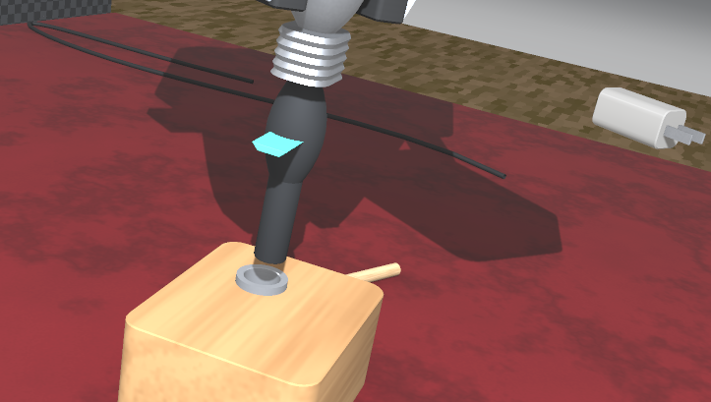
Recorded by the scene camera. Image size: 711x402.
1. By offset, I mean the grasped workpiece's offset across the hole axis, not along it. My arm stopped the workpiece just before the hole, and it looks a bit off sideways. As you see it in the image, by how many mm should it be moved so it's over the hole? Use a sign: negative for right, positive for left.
+1 mm
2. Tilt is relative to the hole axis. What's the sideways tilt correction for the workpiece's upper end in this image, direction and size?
Left, 2°
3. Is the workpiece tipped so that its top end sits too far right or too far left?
right
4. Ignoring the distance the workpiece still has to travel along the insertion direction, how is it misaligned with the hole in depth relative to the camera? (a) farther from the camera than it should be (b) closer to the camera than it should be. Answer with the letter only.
b
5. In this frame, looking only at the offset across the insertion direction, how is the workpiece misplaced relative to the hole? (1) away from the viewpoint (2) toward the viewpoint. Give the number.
2
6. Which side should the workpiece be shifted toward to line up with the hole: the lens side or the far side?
the far side
